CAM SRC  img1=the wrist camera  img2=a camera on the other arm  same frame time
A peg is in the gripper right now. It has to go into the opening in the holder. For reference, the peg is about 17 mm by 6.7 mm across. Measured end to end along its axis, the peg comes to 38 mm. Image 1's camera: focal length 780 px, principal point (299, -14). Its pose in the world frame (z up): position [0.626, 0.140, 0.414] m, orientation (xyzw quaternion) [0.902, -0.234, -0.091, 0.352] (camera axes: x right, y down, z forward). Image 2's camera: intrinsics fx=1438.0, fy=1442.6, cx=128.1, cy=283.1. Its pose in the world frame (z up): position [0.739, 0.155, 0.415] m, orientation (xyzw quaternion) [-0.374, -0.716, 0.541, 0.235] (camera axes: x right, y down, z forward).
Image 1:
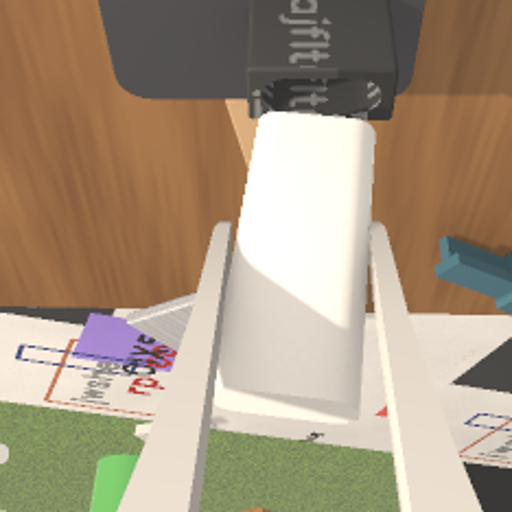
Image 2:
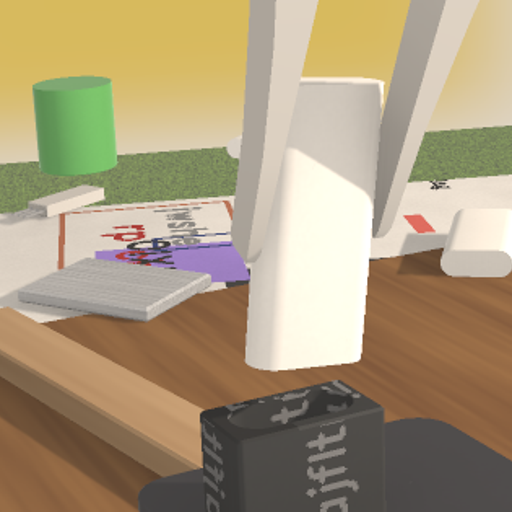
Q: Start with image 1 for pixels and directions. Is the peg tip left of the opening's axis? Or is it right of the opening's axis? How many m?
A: 0.001 m left
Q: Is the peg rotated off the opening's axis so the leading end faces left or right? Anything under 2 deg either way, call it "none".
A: right
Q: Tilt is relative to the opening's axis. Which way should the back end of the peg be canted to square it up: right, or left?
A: It should be canted right.
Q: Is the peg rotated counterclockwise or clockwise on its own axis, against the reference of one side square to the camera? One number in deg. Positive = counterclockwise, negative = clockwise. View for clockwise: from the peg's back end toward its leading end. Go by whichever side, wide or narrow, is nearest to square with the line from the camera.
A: 3.5
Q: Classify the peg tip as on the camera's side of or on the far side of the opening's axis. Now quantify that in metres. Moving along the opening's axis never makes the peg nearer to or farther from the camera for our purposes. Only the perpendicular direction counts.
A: 0.002 m to the camera's side
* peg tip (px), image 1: (316, 129)
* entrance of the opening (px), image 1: (321, 96)
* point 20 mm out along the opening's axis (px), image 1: (324, 212)
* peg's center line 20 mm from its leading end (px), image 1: (300, 257)
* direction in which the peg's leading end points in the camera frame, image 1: [0.11, -0.67, 0.73]
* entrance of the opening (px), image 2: (291, 408)
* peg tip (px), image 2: (303, 359)
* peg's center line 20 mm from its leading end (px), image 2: (313, 214)
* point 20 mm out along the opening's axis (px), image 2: (286, 270)
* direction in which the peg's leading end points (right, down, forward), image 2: [-0.04, 0.96, 0.26]
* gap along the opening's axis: 0.008 m
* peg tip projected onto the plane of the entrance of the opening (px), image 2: (305, 412)
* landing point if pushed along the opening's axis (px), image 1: (315, 87)
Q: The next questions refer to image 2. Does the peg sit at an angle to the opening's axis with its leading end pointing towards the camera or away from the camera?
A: towards
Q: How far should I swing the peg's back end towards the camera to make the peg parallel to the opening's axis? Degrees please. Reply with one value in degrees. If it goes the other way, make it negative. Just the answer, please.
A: 3.1
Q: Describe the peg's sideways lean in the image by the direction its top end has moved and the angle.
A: Right, 5.8°
